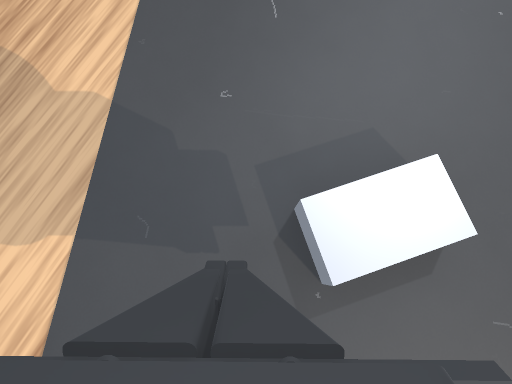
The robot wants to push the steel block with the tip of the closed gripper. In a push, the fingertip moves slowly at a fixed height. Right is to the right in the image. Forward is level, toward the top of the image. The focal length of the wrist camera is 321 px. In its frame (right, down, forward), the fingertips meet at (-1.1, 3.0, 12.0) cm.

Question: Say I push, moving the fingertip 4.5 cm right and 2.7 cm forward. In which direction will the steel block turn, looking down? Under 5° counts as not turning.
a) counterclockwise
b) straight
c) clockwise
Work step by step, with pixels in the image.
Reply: The push goes from (226, 272) to (342, 200).
In the image, it goes mostly right.
The center of mass is at (378, 220). Projected to the push's height, it's at (383, 218).
The push's line passes above the center of mass.
Pushing right, above the center of mass, turns it clockwise.
Answer: c

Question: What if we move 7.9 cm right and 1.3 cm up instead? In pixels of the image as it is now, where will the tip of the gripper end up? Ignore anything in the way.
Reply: (459, 272)
